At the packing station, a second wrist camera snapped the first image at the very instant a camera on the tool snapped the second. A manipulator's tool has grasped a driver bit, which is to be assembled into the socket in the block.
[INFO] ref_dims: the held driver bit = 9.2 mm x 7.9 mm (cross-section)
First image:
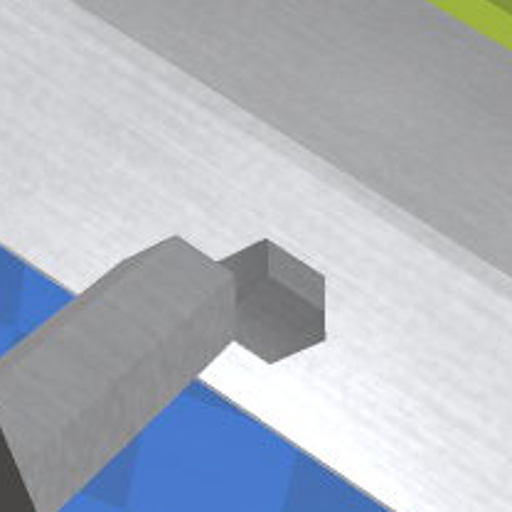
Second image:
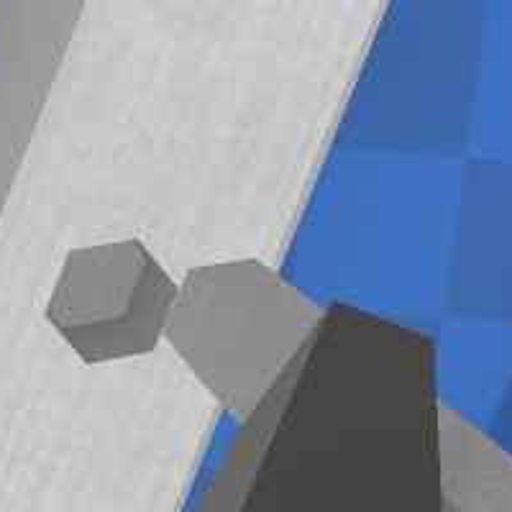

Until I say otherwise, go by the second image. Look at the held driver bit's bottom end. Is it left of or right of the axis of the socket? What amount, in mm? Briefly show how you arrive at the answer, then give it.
Tip at (226, 318), socket at (112, 301)
Gap along the axis ≈ 12.9 mm
Pushed straight in, it lands at (181, 277)
Its miss has a component of 70.5 px right
Scale that way ≈ 13.67 px/mm
Offset = 70.5 / 13.67 = 5.2 mm
Answer: 5.2 mm right
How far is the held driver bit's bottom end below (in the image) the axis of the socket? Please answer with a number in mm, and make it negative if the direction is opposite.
-1.4
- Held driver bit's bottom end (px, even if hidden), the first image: (181, 296)
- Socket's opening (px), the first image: (267, 302)
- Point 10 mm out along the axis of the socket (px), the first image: (213, 354)
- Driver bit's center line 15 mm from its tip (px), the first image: (81, 384)
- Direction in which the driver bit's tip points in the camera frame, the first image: [0.54, -0.38, 0.75]
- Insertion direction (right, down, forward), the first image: [0.54, -0.38, 0.75]
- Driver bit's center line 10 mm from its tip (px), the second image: (267, 356)
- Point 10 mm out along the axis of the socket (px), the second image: (141, 335)
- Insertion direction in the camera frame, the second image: [-0.36, -0.22, 0.91]
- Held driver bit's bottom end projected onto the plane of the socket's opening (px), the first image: (254, 232)
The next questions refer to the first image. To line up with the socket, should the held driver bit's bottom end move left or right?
Right
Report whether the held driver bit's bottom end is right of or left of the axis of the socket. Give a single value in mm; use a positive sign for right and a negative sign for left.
-1.5
